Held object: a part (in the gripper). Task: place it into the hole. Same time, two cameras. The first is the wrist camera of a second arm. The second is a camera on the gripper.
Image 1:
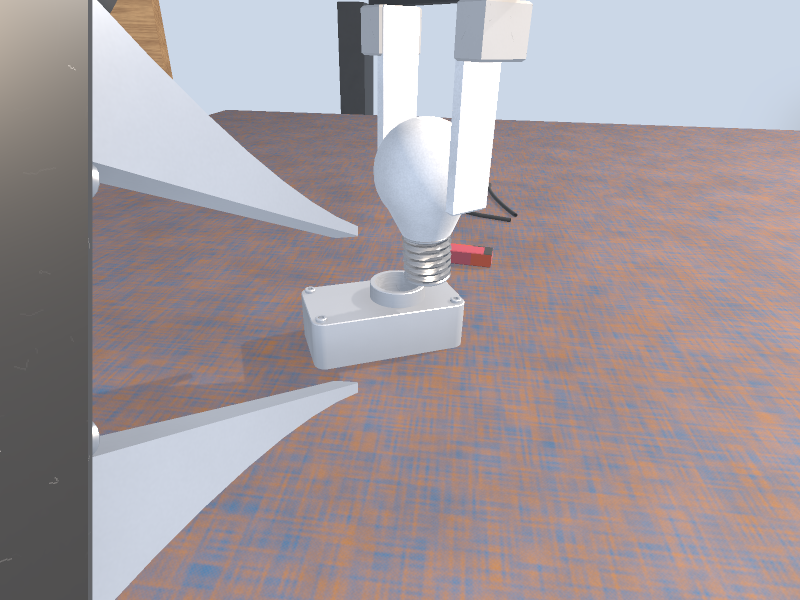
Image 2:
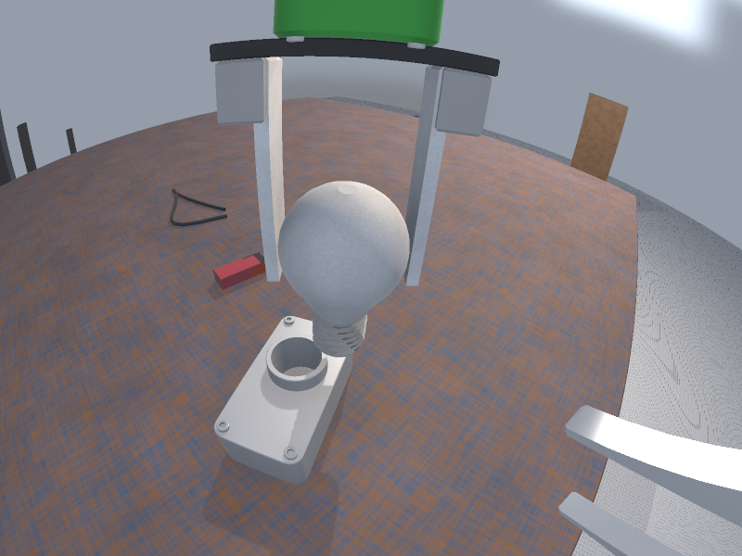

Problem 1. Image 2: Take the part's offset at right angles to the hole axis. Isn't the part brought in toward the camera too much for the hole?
No
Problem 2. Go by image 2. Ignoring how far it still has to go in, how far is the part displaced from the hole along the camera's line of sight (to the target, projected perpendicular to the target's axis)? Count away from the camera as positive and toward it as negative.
+1.6 mm
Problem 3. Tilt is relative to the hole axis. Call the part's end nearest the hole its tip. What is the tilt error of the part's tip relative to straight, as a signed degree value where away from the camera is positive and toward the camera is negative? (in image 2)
+6°
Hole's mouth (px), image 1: [397, 281]
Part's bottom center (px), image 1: [427, 275]
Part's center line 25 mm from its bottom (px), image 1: [426, 232]
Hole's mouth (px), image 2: [296, 355]
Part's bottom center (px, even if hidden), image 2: [338, 337]
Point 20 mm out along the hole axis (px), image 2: [293, 328]
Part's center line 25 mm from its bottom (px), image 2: [340, 303]
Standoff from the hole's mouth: 10.9 mm
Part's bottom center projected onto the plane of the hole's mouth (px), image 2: [338, 351]
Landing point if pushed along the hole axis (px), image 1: [426, 293]
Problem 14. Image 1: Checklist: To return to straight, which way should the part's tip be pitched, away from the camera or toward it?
The tip should be pitched 4° toward the camera.
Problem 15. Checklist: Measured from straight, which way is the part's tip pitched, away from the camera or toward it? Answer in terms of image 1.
The tip is pitched 4° away from the camera.
